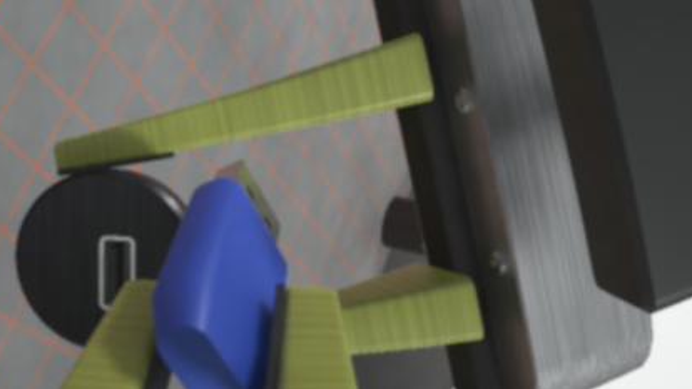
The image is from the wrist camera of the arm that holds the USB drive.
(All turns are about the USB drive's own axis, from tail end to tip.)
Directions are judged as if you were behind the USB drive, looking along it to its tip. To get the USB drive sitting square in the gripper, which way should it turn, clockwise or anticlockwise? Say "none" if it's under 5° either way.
Clockwise
